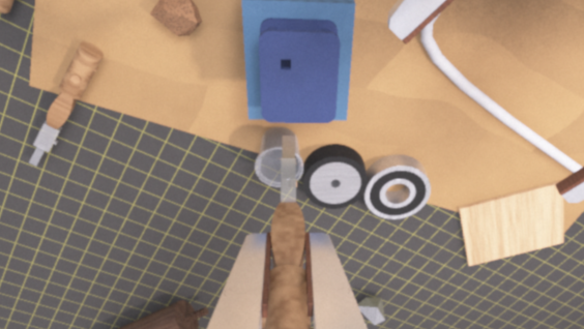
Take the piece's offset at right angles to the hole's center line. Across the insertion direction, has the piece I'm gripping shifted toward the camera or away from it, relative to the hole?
It has shifted away from the camera.
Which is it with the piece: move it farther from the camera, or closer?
Move it closer to the camera, 1.0 mm.
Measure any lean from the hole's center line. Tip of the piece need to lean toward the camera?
No
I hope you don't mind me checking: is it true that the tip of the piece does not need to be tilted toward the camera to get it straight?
Yes
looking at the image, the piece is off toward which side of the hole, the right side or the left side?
the right side
